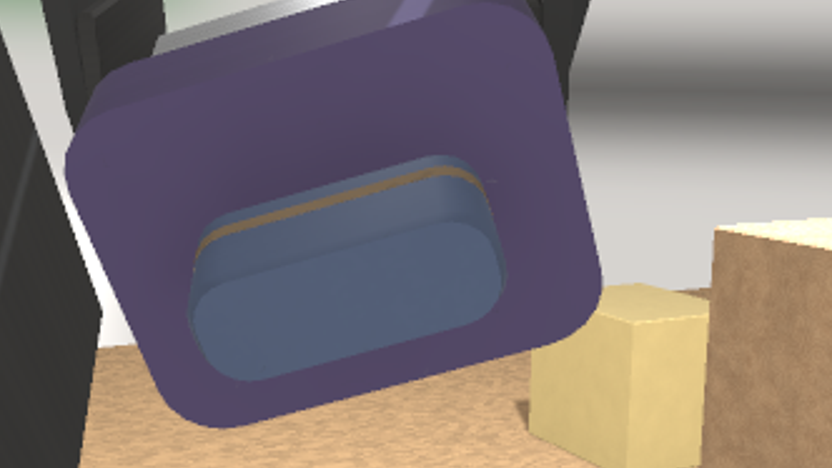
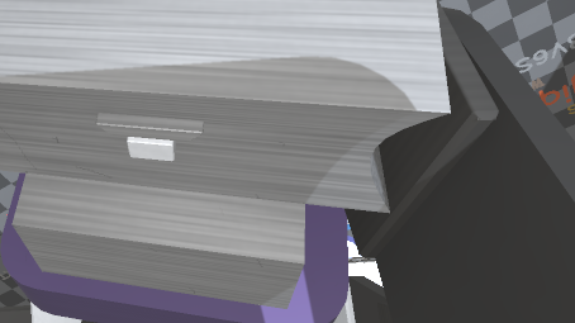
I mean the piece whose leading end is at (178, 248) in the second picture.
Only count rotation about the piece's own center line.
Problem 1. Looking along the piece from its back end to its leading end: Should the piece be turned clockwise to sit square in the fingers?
no
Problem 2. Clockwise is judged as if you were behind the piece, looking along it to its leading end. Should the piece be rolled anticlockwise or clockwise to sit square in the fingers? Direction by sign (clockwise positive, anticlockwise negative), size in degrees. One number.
-13
